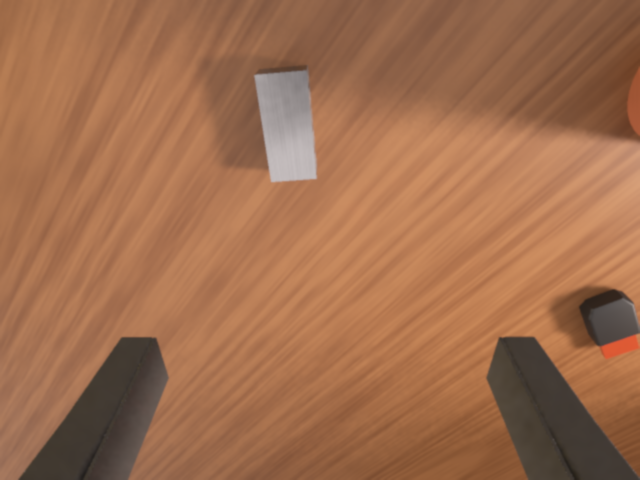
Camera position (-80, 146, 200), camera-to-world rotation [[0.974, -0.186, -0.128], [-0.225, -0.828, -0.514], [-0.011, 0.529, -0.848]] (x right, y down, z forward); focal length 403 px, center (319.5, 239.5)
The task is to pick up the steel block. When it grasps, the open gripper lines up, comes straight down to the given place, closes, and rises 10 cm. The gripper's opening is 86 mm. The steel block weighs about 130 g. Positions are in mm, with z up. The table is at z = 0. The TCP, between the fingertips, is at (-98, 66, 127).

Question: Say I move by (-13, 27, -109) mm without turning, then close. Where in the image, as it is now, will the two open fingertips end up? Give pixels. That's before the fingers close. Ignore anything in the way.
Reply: (192, 138) and (379, 137)

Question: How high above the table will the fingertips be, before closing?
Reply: 18 mm

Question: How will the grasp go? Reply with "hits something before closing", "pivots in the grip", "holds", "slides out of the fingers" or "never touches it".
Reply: never touches it

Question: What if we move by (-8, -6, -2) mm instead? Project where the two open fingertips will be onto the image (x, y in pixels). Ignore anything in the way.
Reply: (148, 370) and (458, 371)

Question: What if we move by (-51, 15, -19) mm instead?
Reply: (6, 299) and (293, 299)

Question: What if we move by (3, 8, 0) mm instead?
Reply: (159, 335) and (503, 334)

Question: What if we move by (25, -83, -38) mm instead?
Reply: (324, 409) and (520, 409)

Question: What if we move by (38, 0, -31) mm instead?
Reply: (307, 264) and (582, 263)

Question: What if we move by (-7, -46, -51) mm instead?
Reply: (232, 340) and (432, 340)

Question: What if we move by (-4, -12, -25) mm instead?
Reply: (194, 327) and (454, 326)
